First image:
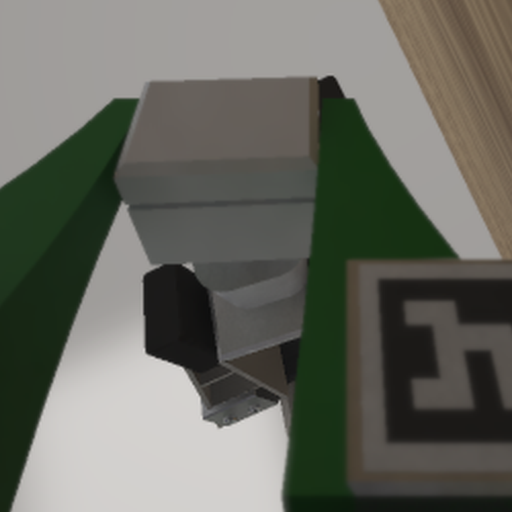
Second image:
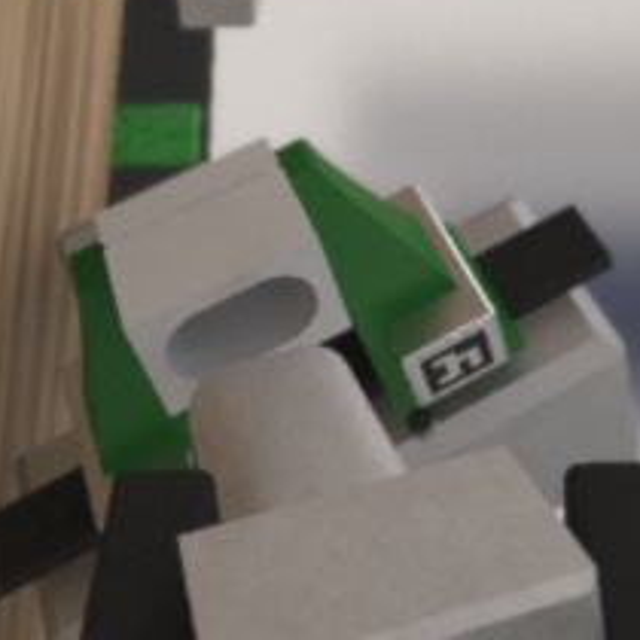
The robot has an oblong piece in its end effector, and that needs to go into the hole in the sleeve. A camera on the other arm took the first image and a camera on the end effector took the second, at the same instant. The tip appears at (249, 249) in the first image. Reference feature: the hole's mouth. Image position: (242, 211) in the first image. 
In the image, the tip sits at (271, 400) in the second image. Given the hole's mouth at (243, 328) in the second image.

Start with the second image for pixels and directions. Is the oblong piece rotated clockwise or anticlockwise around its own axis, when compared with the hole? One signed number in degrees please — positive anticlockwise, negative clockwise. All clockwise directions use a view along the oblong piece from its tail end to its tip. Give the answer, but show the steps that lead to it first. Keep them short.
Across its tip, its midline runs from (189, 422) to (350, 380)
Matched to the hole, that would run from (195, 440) to (345, 362)
So it's rolled about 14° clockwise
=> -14

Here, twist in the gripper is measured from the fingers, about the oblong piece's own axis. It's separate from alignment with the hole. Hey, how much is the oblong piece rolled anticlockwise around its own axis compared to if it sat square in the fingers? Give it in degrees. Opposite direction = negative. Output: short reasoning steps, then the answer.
Across its tip, its midline runs from (189, 422) to (350, 380)
Square in the fingers, that would run from (188, 415) to (351, 387)
So it's rolled about 5° anticlockwise
=> +5

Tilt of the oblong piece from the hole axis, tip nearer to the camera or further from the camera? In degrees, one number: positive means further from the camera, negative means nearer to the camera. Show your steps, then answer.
If it were straight, the oblong piece would be seen about 52° from end-on
It's seen about 31° from end-on
Its tail end leans 52 - 31 = 21° nearer to the camera, so its tip points further from the camera
=> +21
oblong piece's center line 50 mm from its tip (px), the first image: (269, 281)
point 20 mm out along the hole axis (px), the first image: (254, 269)
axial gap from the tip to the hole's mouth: 12.0 mm
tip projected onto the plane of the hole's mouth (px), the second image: (244, 330)
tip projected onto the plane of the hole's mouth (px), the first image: (242, 212)
